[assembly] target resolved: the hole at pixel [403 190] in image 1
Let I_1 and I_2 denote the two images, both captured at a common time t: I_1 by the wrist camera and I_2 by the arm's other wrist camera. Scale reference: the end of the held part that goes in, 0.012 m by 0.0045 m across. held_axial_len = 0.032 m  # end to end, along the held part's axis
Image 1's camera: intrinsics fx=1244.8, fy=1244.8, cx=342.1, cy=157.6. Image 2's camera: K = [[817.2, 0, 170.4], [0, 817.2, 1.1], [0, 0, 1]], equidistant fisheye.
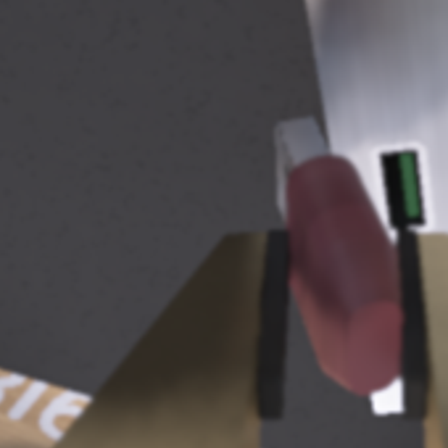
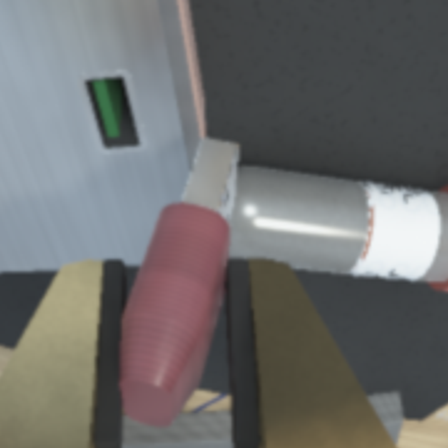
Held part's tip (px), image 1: (295, 161)
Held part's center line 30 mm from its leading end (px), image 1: (368, 334)
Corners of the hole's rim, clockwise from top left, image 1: (377, 152), (417, 147), (427, 226), (388, 230)
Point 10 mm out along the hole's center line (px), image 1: (406, 244)
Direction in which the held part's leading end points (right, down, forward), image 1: [-0.27, -0.56, 0.79]
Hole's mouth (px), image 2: (113, 113)
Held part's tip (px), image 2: (218, 170)
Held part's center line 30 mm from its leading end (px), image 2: (152, 386)
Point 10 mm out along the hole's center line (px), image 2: (109, 176)
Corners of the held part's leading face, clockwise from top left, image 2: (201, 135), (238, 142), (234, 202), (200, 196)
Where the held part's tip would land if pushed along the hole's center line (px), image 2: (217, 150)
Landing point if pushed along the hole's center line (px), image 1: (296, 144)
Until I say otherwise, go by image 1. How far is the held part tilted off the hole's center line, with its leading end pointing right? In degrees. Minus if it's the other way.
-15
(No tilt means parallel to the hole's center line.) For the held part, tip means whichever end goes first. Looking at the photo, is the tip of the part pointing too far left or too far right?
It's pointing too far left.
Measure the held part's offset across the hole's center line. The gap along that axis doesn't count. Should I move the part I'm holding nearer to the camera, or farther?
I should move it farther.
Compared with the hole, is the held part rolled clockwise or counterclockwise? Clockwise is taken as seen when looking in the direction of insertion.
Clockwise
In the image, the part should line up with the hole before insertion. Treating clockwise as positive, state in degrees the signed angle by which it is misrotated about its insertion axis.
+7°
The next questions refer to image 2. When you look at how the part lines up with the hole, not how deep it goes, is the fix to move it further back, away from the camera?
No
